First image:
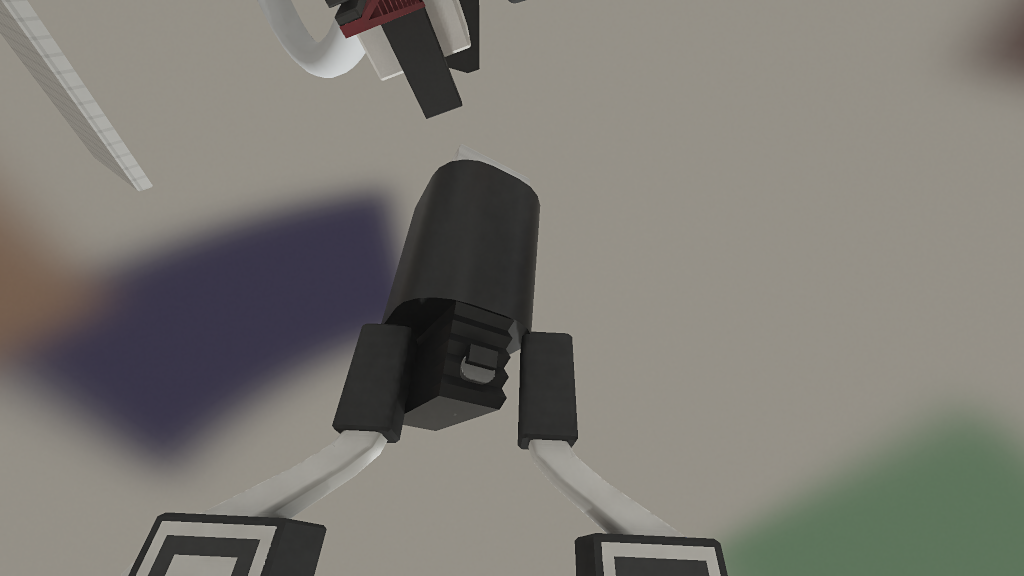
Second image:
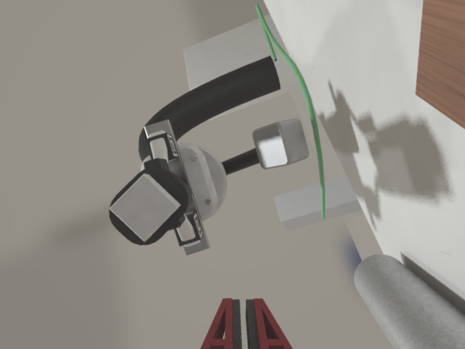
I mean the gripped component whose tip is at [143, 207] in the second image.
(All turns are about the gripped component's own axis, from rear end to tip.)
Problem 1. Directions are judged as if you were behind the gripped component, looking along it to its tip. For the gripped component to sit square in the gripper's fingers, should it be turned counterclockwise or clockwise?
Counterclockwise
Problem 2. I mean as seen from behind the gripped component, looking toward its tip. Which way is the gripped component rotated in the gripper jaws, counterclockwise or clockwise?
Clockwise
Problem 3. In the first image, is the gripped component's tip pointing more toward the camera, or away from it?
Away
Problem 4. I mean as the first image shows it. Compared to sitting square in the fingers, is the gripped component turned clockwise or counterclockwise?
Clockwise
